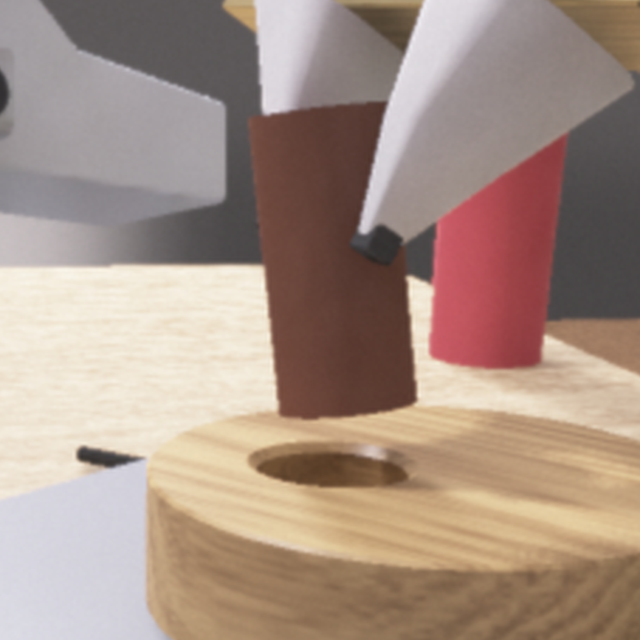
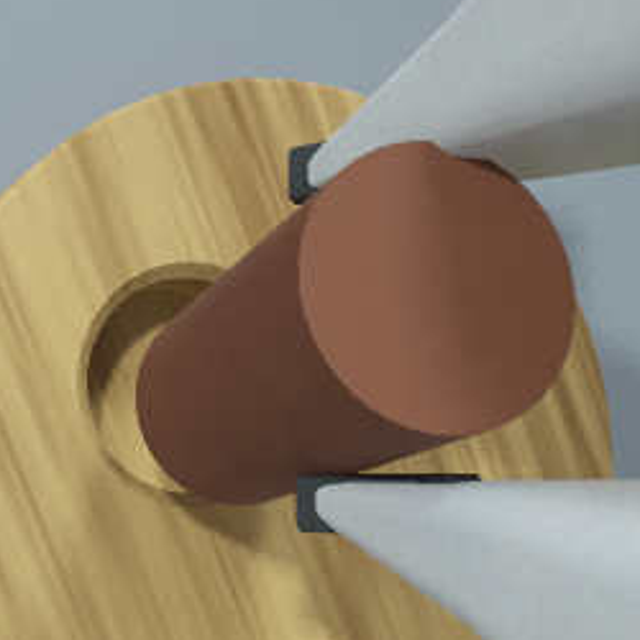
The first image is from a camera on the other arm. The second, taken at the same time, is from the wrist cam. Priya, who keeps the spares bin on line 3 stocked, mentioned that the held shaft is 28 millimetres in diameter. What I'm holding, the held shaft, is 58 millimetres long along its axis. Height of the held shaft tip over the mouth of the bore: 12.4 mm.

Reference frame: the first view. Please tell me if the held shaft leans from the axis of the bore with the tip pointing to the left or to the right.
right

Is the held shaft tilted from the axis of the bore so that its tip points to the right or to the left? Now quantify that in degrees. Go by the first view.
right, 8 degrees
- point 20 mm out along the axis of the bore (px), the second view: (252, 376)
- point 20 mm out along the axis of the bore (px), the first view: (337, 366)
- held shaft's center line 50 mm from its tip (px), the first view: (324, 150)

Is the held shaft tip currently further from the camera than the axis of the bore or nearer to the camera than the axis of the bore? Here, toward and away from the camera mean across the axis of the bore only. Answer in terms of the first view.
nearer
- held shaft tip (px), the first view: (348, 407)
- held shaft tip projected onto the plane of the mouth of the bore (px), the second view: (201, 405)
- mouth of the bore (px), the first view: (333, 463)

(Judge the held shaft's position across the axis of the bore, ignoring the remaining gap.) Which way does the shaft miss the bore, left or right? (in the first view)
right

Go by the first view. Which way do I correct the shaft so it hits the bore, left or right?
left
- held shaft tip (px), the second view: (235, 402)
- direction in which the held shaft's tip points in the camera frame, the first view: [0.11, 0.97, 0.20]
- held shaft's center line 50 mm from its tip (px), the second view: (404, 306)
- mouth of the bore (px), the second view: (194, 384)

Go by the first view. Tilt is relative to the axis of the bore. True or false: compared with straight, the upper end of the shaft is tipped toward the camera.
False

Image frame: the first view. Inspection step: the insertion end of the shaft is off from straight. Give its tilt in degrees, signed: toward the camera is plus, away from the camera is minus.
5°
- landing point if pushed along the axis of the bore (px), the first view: (344, 466)

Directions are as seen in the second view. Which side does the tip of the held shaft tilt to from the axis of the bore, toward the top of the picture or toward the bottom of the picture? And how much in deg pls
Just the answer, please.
down, 9 degrees

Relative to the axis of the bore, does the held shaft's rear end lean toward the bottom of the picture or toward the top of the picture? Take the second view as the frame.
up
